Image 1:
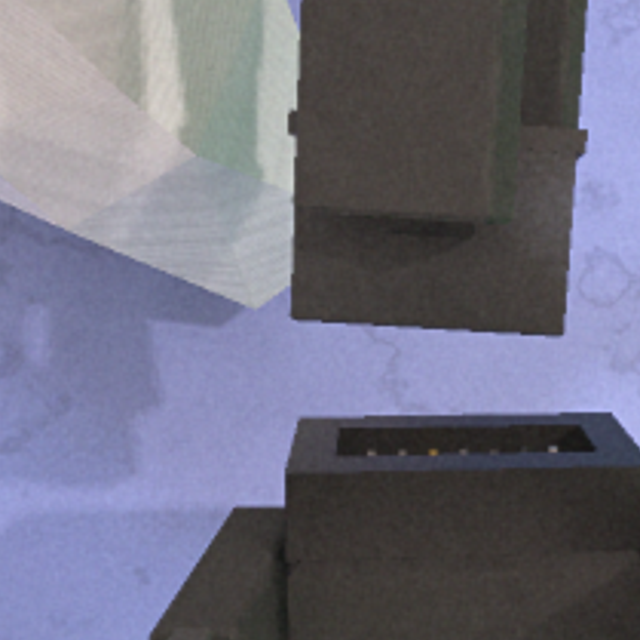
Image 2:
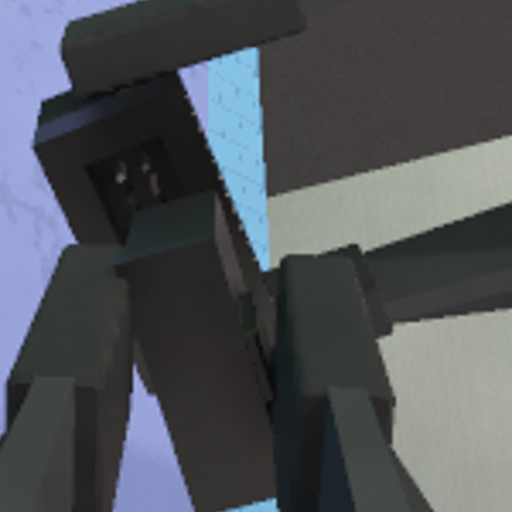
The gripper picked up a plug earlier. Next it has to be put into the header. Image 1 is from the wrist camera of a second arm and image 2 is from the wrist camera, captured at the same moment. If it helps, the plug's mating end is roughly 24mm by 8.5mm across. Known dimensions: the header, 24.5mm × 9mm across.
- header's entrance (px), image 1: [464, 439]
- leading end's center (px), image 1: [429, 324]
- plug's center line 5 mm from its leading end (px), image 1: [432, 269]
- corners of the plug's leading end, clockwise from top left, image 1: [289, 320], [306, 312], [556, 328], [564, 337]
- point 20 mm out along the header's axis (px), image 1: [466, 232]
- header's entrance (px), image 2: [164, 246]
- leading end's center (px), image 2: [208, 305]
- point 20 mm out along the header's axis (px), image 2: [176, 318]
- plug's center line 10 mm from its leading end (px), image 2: [206, 345]
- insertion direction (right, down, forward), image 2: [-0.14, -0.25, 0.96]
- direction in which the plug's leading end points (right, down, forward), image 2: [-0.03, -0.23, 0.97]
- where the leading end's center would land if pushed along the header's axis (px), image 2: [198, 264]
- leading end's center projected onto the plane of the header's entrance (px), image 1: [429, 448]

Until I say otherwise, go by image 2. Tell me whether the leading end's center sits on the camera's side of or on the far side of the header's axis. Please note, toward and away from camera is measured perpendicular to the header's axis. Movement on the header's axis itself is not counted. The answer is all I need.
far side

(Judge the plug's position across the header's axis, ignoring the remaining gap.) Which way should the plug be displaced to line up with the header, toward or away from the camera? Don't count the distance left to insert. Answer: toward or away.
toward

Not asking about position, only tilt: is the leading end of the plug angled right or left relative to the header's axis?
right

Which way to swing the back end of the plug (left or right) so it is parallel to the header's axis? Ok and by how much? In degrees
6° right

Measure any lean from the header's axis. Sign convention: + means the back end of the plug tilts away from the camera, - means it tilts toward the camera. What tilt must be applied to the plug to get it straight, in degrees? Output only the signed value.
+2

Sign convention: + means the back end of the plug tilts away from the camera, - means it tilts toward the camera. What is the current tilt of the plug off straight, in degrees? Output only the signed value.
-2

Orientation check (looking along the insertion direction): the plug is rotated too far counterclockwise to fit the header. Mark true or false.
False

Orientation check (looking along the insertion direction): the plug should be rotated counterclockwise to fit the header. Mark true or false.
True

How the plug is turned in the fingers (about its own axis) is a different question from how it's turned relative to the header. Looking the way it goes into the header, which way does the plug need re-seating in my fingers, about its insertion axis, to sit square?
Clockwise

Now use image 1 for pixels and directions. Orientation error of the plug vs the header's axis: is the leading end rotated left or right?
left

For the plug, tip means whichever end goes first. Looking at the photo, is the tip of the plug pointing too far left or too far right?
It's pointing too far left.
